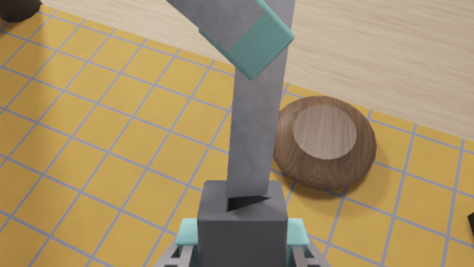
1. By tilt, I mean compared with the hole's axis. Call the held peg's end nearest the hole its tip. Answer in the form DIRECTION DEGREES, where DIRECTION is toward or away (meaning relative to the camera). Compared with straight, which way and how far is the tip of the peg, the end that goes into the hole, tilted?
away 8
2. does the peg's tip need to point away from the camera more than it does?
no
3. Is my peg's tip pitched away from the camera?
Yes.
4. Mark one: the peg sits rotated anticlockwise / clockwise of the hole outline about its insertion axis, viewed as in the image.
clockwise
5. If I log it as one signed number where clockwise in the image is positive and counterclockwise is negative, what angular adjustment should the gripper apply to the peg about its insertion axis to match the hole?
-17°
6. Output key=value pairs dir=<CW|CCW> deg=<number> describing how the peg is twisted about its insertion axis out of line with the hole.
dir=CW deg=17
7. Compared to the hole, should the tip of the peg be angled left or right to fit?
Right.
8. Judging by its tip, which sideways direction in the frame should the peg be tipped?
Right
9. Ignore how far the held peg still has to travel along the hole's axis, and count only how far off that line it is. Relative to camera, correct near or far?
Far
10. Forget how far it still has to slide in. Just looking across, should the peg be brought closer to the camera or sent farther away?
farther away
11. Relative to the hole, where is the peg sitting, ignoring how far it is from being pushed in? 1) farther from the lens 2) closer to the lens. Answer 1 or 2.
2
